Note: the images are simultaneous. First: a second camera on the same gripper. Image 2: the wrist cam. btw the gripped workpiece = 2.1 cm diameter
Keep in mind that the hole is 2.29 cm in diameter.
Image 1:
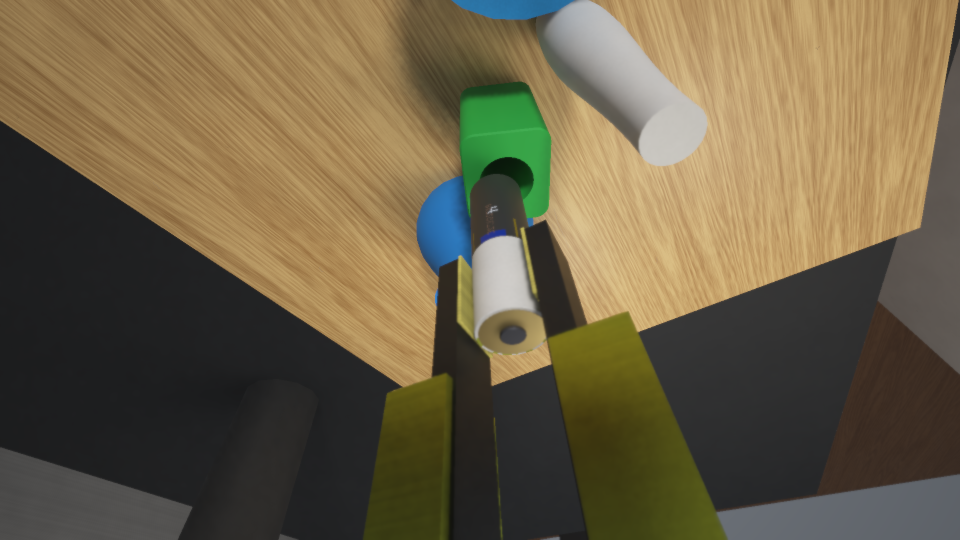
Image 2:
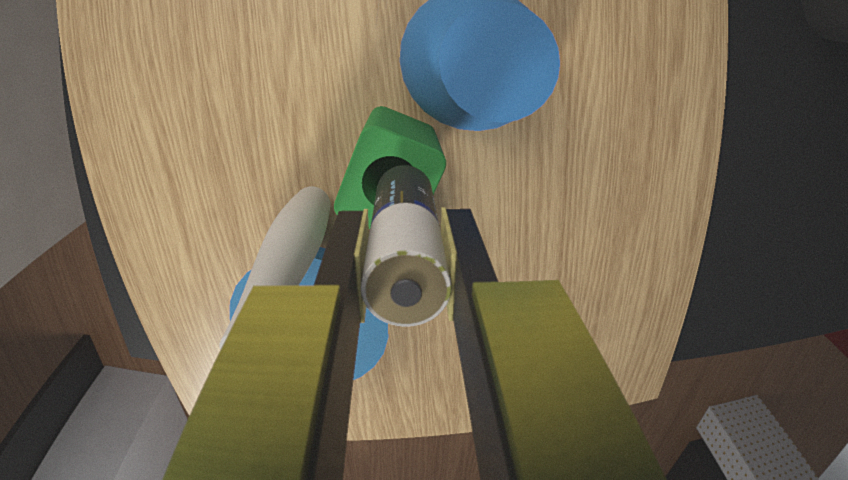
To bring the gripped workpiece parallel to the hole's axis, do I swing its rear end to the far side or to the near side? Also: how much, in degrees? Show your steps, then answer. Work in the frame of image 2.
If it were straight, the gripped workpiece would be seen about 19° from end-on
It's seen about 19° from end-on
Its rear end leans 19 - 19 = 0°
So: 0 degrees
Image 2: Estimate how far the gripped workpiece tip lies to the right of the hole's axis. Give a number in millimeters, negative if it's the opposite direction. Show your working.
Leading end at [404, 191], hole at [390, 183]
Gap along the axis ≈ 7.8 mm
Pushed straight in, it lands at [404, 185]
Its miss has a component of 13.9 px right
Scale that way ≈ 2.52 px/mm
Offset = 13.9 / 2.52 = 5.5 mm
So: 5.5
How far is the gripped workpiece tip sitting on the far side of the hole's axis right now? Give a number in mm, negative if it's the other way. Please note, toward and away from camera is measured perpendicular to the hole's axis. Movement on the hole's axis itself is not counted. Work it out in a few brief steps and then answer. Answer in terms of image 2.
Image 2: leading end at [404, 191], hole at [390, 183]
Image 1: leading end at [495, 196], hole at [506, 182]
Let g be the gap along the axis, d the offset away from image 2's camera, and s the offset to the right in image 2
s ≈ 5.5 mm
In image 2 it looks 2.5 mm out along the axis: 0.31 g + 0.95 d - 0.05 s = 2.5
In image 1 it looks 4.7 mm out along the axis: 0.5 g - 0.84 d + 0.21 s = 4.7
Solving: g = 7.7 mm, d = 0.4 mm
So: 0.4
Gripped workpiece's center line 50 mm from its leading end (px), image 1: [506, 282]
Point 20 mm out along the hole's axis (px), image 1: [511, 208]
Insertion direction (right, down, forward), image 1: [-0.02, -0.67, 0.74]
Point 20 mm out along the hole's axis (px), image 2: [388, 201]
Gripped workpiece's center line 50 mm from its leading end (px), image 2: [405, 251]
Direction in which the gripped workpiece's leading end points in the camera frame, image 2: [-0.05, -0.43, 0.90]
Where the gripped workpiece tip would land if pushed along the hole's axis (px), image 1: [494, 187]
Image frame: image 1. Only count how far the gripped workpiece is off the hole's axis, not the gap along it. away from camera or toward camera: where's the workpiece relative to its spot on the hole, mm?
away from camera, 1.1 mm
